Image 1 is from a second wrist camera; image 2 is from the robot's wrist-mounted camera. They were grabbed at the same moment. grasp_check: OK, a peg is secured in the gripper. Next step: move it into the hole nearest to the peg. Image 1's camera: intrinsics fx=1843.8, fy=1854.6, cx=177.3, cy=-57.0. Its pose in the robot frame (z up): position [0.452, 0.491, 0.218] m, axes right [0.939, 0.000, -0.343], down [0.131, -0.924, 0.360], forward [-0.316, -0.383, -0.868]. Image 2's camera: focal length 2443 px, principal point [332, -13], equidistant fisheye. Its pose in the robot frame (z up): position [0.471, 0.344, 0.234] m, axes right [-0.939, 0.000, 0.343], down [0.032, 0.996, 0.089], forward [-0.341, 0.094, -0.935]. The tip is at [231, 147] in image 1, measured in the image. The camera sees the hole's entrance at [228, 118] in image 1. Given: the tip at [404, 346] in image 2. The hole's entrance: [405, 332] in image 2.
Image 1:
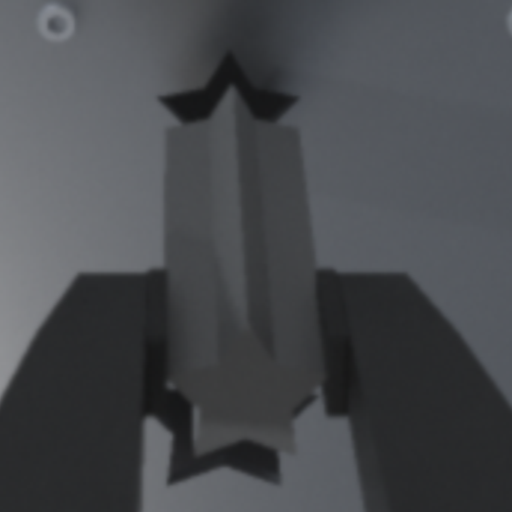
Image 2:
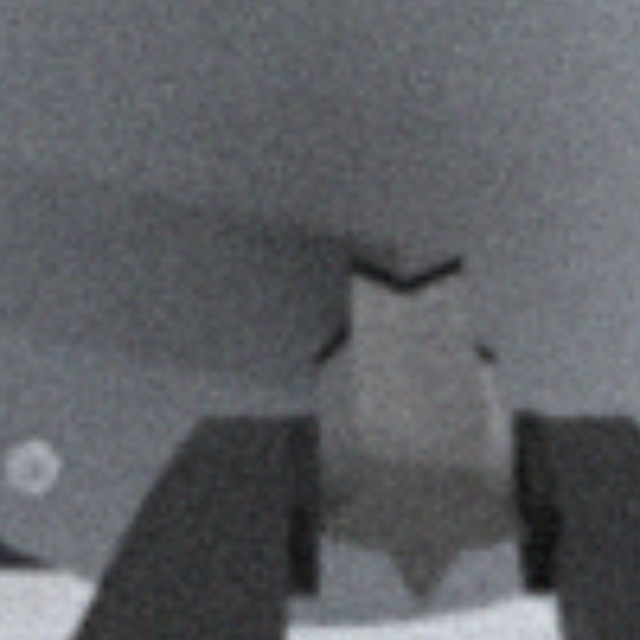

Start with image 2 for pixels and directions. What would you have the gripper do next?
It's lined up and straight, so push it straight in.
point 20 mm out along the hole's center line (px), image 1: [233, 210]
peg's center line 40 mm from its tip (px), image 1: [244, 366]
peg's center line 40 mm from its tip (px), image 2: [420, 484]
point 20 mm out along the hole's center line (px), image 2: [412, 391]
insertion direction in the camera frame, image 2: [0.00, -0.09, 1.00]
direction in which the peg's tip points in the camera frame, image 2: [0.00, -0.09, 1.00]
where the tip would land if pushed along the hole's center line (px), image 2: [402, 329]
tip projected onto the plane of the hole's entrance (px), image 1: [230, 120]
